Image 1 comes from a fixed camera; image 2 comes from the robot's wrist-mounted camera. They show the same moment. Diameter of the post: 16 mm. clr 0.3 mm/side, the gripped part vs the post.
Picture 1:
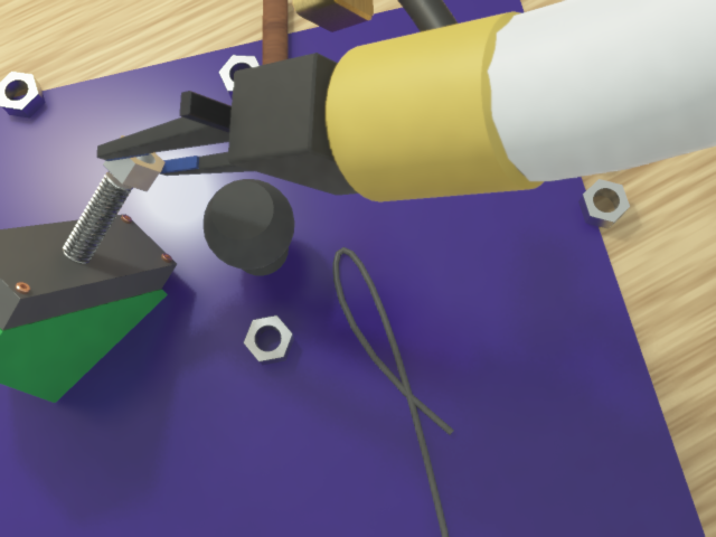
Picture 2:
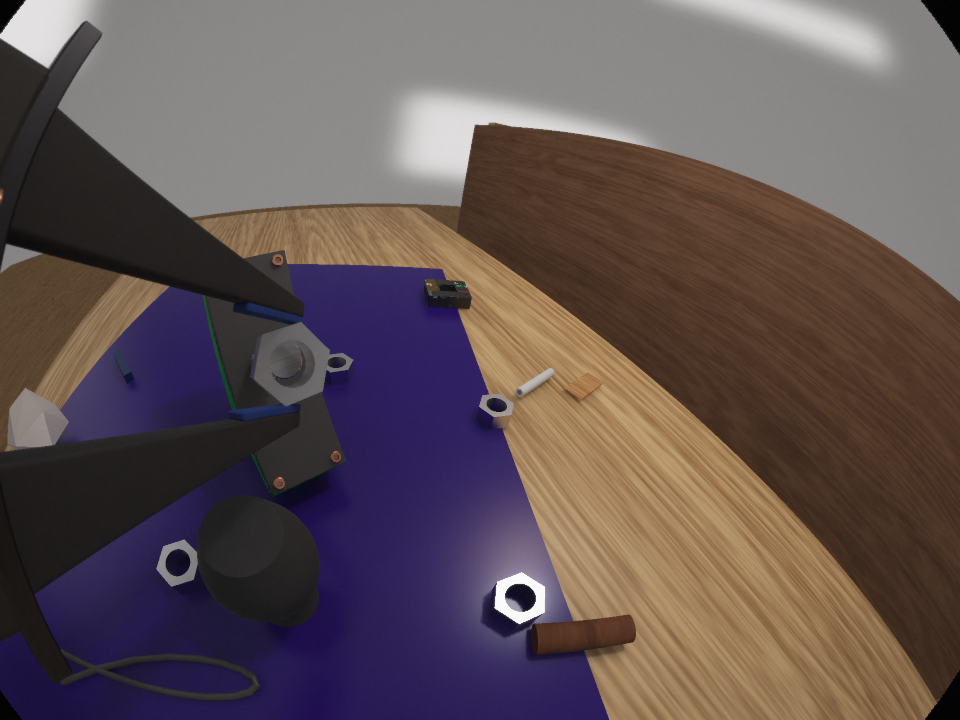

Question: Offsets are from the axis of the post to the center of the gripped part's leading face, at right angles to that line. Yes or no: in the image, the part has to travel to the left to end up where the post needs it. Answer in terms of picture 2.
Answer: No
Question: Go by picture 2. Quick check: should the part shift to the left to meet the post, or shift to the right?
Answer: It should shift to the right.
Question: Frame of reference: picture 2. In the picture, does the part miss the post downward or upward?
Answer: It misses downward in the picture.
